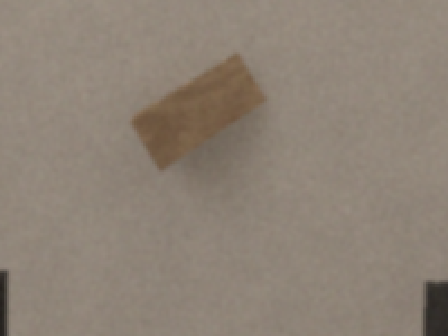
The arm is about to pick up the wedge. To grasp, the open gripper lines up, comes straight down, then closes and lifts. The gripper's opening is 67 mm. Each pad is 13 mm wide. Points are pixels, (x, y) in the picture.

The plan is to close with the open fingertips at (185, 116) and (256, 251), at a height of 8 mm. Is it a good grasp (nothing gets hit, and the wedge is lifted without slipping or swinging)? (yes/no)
no
